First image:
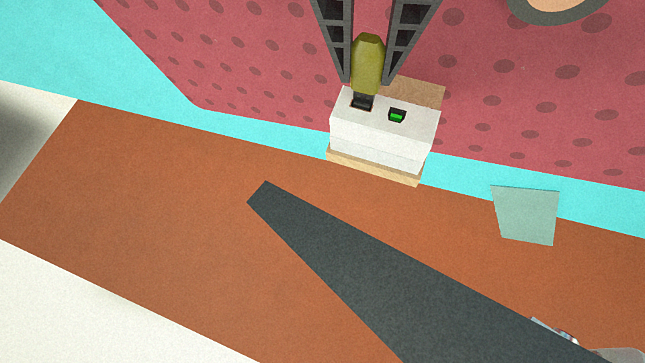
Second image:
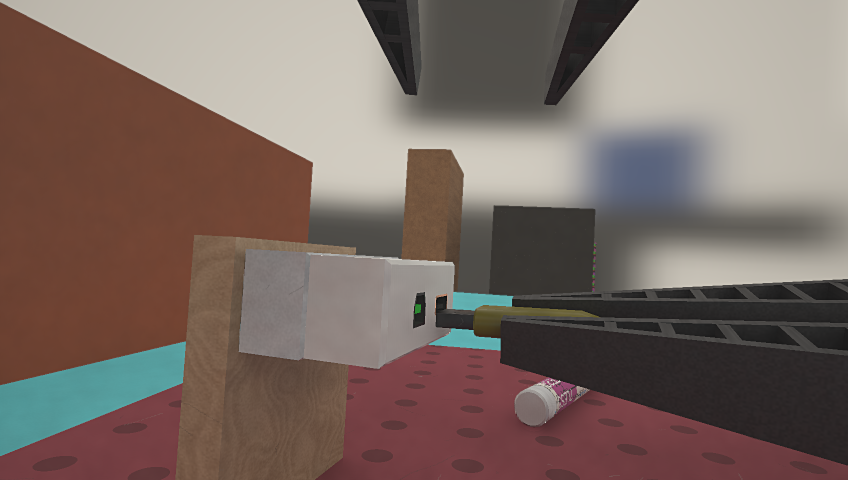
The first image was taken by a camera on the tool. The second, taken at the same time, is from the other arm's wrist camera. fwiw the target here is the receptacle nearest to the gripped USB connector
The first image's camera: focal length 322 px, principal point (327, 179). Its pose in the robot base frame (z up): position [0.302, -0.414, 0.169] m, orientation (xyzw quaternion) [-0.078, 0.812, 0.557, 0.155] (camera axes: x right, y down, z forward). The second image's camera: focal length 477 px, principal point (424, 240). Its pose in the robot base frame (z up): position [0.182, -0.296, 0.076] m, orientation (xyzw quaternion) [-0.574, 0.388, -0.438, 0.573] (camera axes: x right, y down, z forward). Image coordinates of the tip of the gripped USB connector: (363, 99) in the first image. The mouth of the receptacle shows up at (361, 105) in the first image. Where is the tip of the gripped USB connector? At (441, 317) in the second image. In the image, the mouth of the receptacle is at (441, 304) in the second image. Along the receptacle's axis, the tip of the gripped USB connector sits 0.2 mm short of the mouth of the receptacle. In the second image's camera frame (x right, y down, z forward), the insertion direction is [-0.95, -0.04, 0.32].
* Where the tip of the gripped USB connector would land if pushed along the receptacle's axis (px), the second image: (440, 317)
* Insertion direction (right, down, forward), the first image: [0.05, 0.37, 0.93]
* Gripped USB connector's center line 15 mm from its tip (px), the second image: (488, 320)
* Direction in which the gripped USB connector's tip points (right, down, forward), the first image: [0.05, 0.34, 0.94]
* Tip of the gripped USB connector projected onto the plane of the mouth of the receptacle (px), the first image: (363, 99)
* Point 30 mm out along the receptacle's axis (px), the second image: (538, 312)
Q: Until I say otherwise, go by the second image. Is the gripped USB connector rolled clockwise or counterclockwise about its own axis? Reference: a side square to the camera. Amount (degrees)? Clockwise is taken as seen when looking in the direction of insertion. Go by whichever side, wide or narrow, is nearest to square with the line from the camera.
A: Counterclockwise, 8°
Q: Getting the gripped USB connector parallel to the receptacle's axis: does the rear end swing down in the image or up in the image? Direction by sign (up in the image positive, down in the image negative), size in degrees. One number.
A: -2
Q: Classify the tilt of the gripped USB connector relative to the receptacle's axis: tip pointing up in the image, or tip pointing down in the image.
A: Down
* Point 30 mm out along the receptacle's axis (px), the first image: (364, 70)
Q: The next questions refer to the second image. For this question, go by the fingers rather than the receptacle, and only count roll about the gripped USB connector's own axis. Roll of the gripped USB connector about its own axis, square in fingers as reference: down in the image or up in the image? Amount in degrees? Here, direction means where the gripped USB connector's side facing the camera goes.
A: Up, 12°
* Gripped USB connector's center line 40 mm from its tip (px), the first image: (368, 50)
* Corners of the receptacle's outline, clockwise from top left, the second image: (436, 297), (447, 295), (446, 310), (435, 313)
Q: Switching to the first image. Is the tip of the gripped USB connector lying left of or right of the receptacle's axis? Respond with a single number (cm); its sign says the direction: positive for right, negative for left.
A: 0.1
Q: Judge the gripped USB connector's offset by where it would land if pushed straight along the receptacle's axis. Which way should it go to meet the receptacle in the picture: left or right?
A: Left
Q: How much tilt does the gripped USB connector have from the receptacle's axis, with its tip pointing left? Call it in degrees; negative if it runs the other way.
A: 0
